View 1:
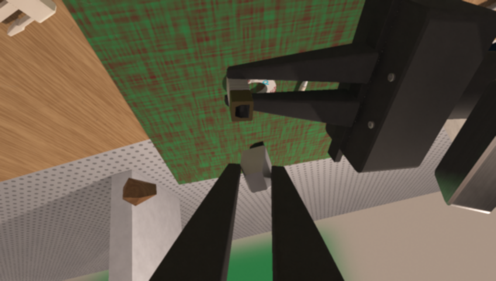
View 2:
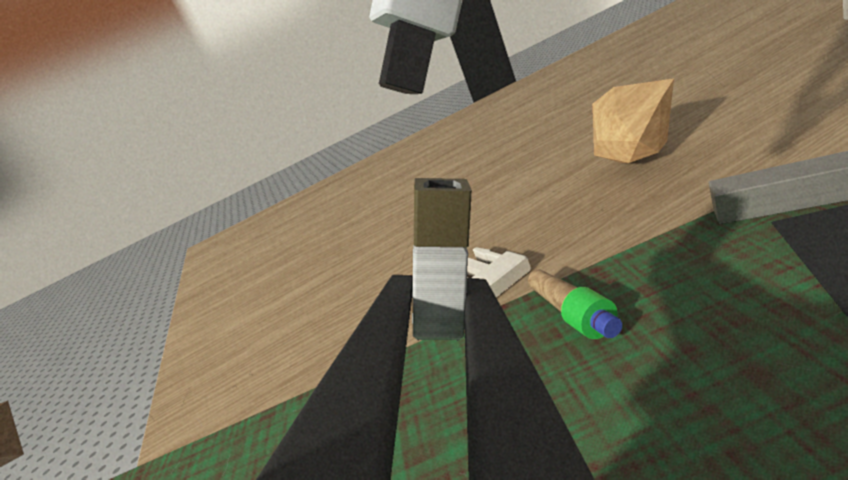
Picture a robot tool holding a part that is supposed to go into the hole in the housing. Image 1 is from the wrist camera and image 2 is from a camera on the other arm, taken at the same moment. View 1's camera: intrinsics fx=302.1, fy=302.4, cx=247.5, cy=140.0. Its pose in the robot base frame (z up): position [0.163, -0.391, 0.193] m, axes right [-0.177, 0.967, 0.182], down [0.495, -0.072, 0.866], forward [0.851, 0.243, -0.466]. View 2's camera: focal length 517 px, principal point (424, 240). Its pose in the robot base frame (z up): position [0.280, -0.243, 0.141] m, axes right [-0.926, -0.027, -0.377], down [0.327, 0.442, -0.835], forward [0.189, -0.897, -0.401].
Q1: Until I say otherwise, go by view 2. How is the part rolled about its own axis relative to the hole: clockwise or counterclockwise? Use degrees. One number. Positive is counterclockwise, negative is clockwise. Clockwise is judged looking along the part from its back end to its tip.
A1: 20
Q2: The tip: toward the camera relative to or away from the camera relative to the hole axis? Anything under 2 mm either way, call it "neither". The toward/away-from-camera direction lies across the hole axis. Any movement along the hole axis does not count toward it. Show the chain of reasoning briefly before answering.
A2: View 2: tip at (398, 89), hole at (442, 184)
View 1: tip at (258, 149), hole at (242, 111)
Let g be the gap along the axis, d the offset away from view 2's camera, and s the offset to the right in view 2
s ≈ -9.7 mm
In view 2 it looks 18.5 mm out along the axis: 0.97 g + 0.24 d + 0.01 s = 18.5
In view 1 it looks 3.9 mm across the axis (right is positive): -0.97 d + 0.23 s = 3.9
Solving: g = 20.7 mm, d = -6.3 mm
So: toward
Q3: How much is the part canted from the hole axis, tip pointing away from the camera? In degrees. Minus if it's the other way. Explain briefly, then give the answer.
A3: If it were straight, the part would be seen about 86° from end-on
It's seen about 97° from end-on
Its back end leans 97 - 86 = 11° away from the camera, so its tip points toward the camera
So: -11
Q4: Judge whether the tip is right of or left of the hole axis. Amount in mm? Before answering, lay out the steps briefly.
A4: Tip at (398, 89), hole at (442, 184)
Gap along the axis ≈ 20.7 mm
Pushed straight in, it lands at (397, 190)
Its miss has a component of 44.2 px left
Scale that way ≈ 4.55 px/mm
Offset = 44.2 / 4.55 = 9.7 mm
So: left, 9.7 mm
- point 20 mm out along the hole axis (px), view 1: (247, 133)
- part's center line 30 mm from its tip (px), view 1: (256, 182)
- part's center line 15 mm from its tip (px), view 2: (414, 12)
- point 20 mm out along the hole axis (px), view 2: (445, 92)
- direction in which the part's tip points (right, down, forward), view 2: [-0.22, 0.96, 0.15]
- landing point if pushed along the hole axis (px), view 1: (252, 126)
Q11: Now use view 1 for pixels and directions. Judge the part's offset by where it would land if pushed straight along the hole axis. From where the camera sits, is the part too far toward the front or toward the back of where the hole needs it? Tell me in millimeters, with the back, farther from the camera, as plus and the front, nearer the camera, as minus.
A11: +11.0 mm
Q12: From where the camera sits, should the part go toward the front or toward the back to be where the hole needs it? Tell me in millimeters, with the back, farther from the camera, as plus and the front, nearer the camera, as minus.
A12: -11.0 mm
